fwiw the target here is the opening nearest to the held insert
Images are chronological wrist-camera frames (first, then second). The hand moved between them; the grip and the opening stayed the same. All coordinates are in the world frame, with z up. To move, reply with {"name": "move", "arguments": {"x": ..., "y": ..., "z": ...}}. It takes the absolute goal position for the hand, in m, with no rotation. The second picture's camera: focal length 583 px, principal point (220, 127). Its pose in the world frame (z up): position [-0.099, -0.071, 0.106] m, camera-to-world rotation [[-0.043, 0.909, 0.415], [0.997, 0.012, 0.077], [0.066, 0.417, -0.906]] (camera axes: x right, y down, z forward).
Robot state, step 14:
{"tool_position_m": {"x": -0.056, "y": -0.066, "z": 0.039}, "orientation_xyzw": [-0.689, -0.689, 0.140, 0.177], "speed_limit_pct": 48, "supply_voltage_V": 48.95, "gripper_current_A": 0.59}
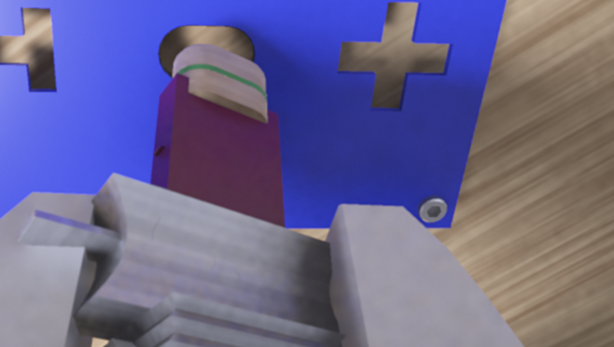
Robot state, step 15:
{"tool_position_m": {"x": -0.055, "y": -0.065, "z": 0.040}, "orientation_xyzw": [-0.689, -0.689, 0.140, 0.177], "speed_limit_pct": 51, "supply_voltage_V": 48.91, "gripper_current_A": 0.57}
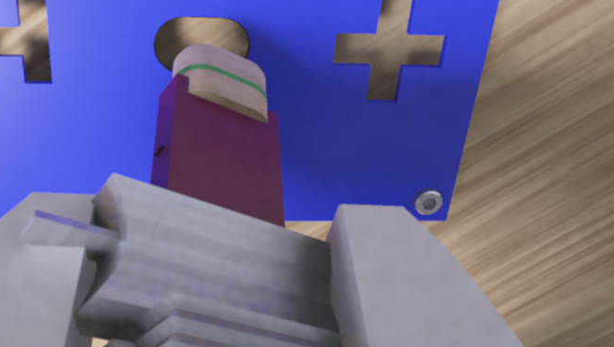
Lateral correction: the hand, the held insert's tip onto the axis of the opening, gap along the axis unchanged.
{"name": "move", "arguments": {"x": -0.057, "y": -0.068, "z": 0.040}}
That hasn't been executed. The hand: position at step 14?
{"x": -0.056, "y": -0.066, "z": 0.039}
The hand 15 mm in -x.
{"name": "move", "arguments": {"x": -0.070, "y": -0.065, "z": 0.040}}
